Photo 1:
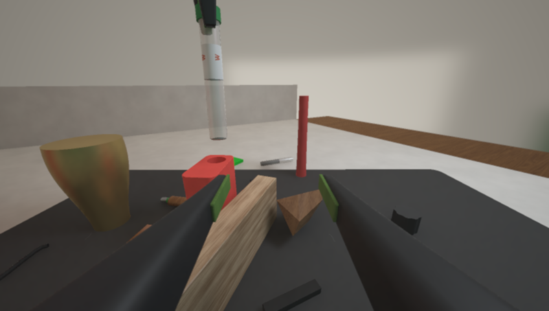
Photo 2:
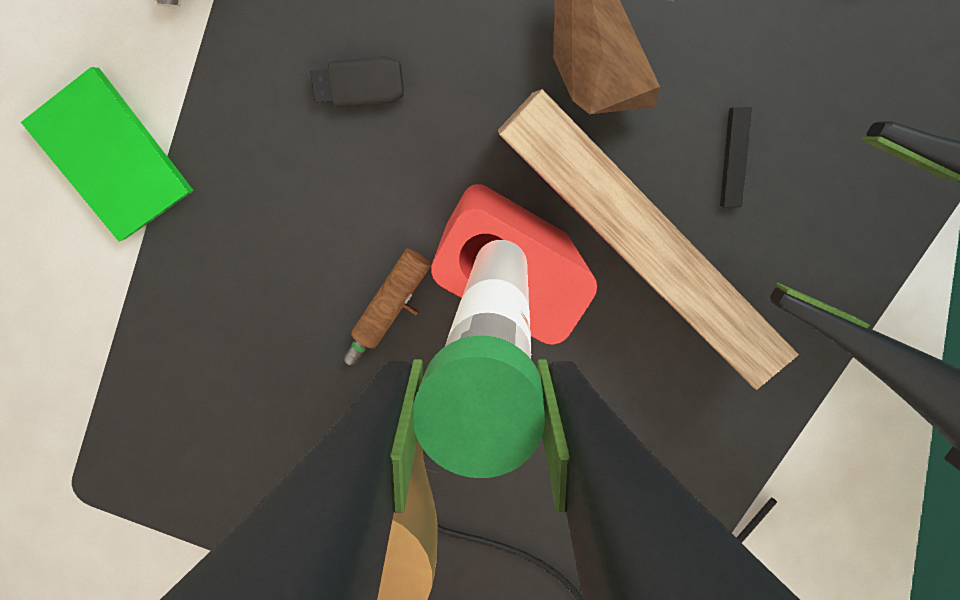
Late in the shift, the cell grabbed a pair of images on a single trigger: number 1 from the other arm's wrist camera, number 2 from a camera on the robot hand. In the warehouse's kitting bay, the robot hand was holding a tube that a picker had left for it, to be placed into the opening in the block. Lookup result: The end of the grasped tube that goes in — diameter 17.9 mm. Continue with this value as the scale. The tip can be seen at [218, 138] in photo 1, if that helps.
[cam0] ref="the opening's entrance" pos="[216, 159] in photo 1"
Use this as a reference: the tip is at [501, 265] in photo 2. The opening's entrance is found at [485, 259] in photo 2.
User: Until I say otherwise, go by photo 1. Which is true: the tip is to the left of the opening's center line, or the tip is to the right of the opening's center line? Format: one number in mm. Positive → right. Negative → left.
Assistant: +4.7
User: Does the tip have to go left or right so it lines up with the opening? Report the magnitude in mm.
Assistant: left, 4.7 mm
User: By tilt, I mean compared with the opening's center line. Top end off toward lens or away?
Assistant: away
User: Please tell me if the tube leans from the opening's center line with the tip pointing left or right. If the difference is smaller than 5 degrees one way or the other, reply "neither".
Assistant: neither
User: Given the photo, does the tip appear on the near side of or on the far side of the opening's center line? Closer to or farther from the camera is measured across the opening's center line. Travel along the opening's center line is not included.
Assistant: near side
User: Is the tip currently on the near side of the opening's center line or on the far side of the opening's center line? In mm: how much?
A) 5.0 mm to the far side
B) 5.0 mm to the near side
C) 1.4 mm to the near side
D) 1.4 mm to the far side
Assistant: B
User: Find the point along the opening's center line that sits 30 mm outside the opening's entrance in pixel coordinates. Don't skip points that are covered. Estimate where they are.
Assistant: [213, 133]
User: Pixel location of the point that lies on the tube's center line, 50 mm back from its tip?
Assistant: [214, 88]
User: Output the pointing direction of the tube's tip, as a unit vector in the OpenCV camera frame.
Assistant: [0.00, 0.96, 0.28]
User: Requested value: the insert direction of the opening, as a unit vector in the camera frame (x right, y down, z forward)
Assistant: [0.01, 0.94, 0.33]
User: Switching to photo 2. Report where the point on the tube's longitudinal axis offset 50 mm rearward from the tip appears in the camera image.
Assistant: [495, 305]
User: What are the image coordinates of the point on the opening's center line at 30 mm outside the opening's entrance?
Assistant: [485, 280]
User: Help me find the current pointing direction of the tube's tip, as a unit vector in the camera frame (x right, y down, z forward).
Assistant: [0.06, -0.27, 0.96]
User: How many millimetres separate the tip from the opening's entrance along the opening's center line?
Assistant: 25.0 mm
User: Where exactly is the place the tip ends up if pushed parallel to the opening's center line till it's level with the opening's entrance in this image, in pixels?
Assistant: [499, 249]
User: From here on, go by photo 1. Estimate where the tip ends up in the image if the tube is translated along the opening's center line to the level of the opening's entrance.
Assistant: [221, 160]
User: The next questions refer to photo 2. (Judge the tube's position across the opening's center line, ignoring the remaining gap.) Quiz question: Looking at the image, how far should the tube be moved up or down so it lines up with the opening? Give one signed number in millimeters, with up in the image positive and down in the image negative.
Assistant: -4.2 mm
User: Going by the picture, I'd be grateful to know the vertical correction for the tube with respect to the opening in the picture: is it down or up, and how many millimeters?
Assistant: Down, 4.2 mm
